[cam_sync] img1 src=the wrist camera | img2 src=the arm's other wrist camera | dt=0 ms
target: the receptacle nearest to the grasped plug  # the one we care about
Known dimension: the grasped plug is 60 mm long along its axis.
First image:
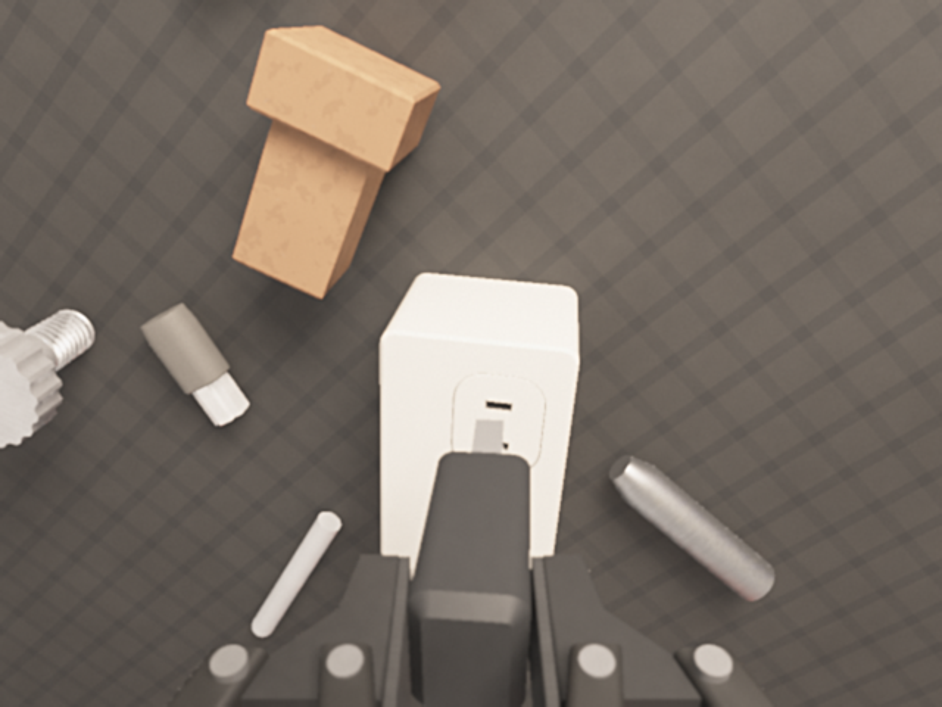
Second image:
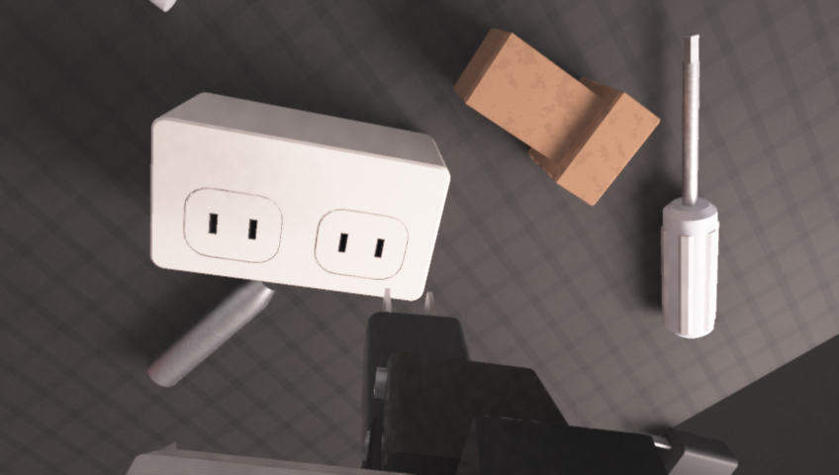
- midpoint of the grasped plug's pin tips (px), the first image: [489, 445]
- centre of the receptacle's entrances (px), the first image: [497, 425]
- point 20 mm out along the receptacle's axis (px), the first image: [489, 468]
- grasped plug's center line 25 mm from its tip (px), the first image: [482, 516]
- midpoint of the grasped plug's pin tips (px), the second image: [407, 298]
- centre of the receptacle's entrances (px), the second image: [361, 245]
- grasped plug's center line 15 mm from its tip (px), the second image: [410, 328]
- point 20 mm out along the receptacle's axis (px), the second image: [360, 273]
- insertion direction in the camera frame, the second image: [-0.10, -0.41, 0.91]
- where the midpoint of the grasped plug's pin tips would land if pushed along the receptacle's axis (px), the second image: [401, 252]
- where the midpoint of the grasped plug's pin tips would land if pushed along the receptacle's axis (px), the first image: [501, 380]

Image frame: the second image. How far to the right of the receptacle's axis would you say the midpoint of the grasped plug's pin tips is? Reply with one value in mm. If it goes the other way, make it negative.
13.8

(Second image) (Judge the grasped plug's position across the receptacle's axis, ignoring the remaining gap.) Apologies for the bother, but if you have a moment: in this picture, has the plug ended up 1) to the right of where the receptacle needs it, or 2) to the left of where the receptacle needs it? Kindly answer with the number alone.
1

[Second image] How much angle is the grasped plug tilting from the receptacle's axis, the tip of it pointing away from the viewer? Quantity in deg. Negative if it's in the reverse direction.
-3

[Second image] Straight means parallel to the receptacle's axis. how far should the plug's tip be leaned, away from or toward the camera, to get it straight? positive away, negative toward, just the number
+3°

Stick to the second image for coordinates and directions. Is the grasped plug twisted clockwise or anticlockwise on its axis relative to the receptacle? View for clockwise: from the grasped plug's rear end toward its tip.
anticlockwise

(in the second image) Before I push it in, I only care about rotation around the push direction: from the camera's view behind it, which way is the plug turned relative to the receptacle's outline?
Counterclockwise

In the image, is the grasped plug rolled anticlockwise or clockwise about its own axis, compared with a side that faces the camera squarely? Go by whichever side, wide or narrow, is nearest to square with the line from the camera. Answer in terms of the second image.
clockwise

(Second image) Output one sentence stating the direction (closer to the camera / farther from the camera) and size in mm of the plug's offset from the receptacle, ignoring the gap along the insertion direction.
The plug is 3.3 mm farther from the camera.

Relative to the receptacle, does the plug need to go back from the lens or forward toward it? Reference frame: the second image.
Forward toward the lens, 3.3 mm.
